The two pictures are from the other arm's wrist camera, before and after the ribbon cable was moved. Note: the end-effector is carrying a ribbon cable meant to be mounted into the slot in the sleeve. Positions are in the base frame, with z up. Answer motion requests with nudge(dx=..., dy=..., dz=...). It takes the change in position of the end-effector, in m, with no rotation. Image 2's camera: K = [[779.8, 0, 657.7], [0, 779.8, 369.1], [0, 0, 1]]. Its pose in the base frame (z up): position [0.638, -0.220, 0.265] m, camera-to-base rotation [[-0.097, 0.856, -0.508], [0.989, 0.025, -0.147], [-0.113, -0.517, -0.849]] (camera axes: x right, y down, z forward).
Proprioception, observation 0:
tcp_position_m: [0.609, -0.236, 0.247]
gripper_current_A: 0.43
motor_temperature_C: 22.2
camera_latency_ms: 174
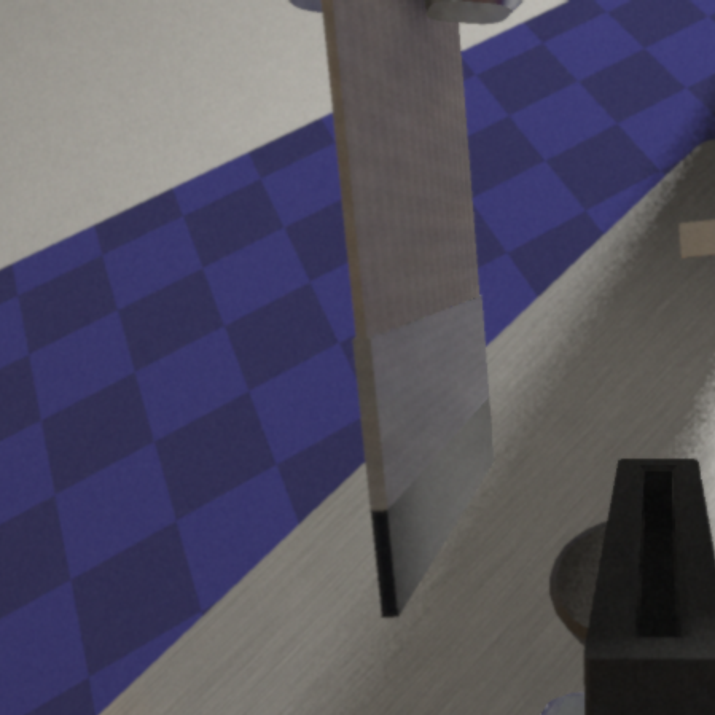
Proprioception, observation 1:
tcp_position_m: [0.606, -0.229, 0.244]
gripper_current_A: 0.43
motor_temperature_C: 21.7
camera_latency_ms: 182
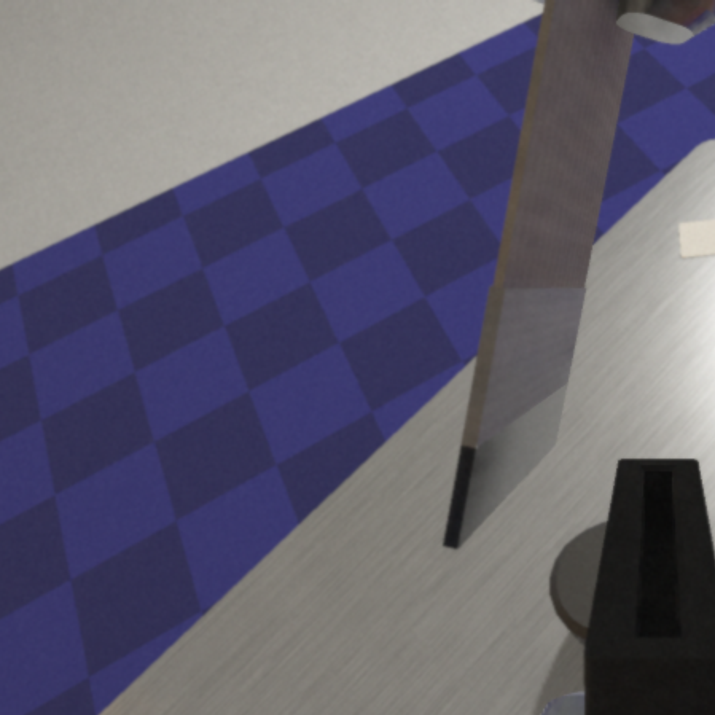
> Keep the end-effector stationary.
nudge(dx=0.000, dy=0.000, dz=0.000)

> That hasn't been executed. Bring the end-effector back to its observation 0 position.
nudge(dx=0.003, dy=-0.007, dz=0.003)
